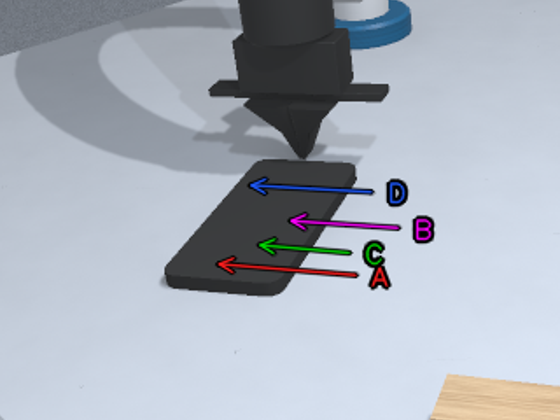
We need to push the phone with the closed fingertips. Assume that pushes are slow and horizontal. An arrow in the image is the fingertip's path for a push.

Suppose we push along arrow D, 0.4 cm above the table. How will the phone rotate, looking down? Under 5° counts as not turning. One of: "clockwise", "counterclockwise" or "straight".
counterclockwise
